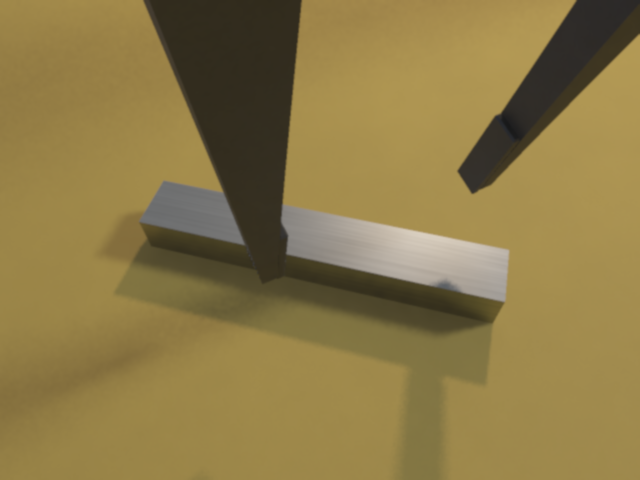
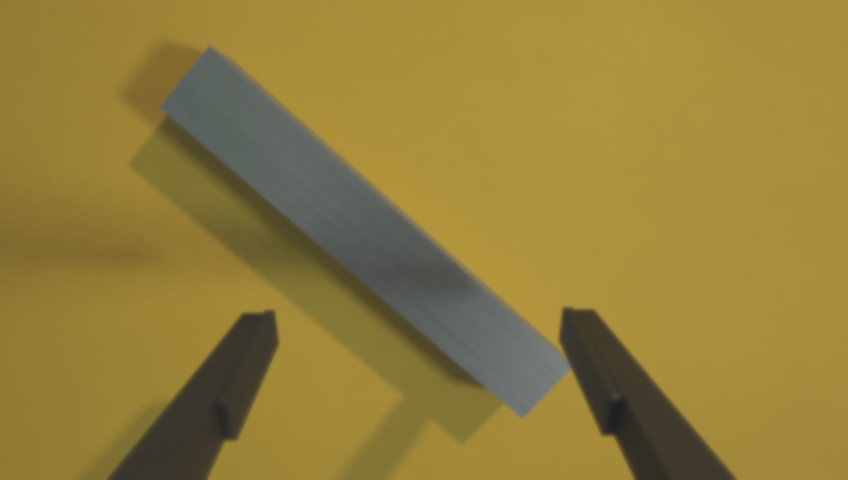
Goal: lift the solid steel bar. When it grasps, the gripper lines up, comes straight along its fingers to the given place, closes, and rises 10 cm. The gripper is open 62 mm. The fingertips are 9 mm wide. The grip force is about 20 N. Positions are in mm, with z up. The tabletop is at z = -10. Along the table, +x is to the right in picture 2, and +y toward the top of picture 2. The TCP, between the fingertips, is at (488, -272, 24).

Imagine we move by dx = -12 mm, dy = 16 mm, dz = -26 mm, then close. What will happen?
It's held firmly, and lifts cleanly.

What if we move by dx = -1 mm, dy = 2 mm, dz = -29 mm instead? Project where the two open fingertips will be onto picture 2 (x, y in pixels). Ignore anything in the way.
(302, 286) and (526, 284)

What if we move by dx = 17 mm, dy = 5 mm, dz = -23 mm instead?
(366, 281) and (600, 279)

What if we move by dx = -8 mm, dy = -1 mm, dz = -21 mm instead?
(268, 307) and (505, 304)

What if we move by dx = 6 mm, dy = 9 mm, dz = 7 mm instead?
(297, 294) and (603, 291)
